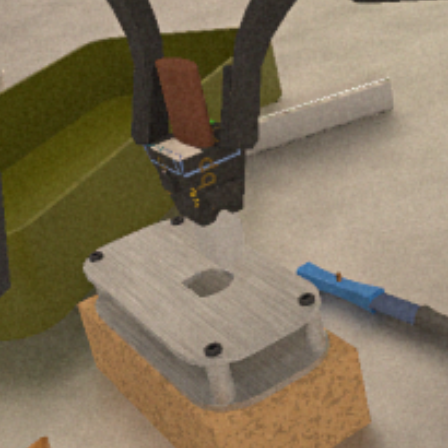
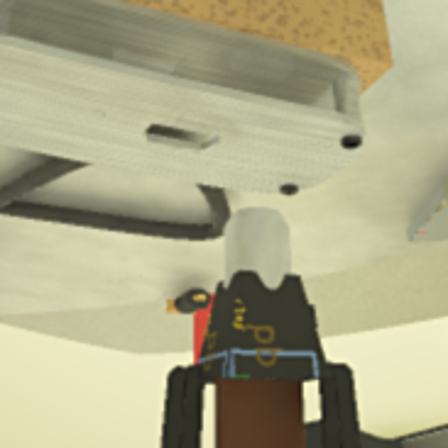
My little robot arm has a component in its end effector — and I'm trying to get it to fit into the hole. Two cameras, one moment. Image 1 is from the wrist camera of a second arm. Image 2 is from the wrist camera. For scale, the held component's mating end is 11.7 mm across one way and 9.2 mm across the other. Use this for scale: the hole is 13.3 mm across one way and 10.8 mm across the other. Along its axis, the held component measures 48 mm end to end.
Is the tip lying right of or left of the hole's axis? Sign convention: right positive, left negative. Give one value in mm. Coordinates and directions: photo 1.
5.2
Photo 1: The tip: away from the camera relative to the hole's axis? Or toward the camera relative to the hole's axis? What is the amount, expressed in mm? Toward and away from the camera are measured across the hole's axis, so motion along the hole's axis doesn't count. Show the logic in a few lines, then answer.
Photo 1: tip at (222, 257), hole at (206, 282)
Photo 2: tip at (256, 215), hole at (181, 137)
Let g be the gap along the axis, d the offset away from photo 1's camera, and s the offset to the right in photo 1
s ≈ 5.2 mm
In photo 1 it looks 4.5 mm out along the axis: 0.88 g + 0.47 d - 0.01 s = 4.5
In photo 2 it looks 14.0 mm across the axis (right is positive): -0.77 d + 0.64 s = 14.0
Solving: g = 12.6 mm, d = -13.9 mm
Answer: Toward, 13.9 mm
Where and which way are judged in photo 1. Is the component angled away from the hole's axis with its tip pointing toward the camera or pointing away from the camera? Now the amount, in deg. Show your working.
Tip at (222, 257)
30 mm back along its center line: (194, 139)
If it were straight, that would be at (194, 139)
The difference has a component of 0.0 px away from the camera
At about 1.52 px/mm, that's 0.0 / 1.52 = 0.0 mm
Its back end leans asin(0.0 / 30) = 0° that way
Answer: 0°
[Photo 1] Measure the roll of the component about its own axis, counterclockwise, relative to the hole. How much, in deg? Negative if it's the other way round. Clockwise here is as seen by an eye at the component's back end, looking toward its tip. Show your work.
Across its tip, its midline runs from (210, 263) to (235, 251)
Matched to the hole, that would run from (209, 263) to (235, 251)
So it's rolled about 1° counterclockwise
Answer: 1
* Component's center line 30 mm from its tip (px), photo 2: (259, 381)
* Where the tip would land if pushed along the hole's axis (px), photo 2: (255, 153)
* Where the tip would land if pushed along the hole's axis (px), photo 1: (234, 303)
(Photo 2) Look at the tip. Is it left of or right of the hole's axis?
Right
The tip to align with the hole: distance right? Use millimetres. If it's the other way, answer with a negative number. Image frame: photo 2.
-13.6
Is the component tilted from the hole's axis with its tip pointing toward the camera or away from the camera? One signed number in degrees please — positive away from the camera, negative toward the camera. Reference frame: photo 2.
0
